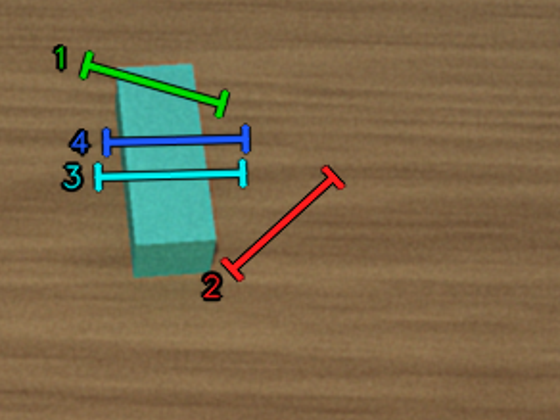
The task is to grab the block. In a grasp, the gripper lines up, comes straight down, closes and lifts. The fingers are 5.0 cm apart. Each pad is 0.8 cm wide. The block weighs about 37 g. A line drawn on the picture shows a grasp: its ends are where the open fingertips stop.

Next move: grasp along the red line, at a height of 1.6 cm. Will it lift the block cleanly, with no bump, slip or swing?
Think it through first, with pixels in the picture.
Open fingertips: (232, 269) and (333, 177)
Way in: clear.
Between the pads: nothing. They close 0.5 cm to the side of it.
Answer: No.
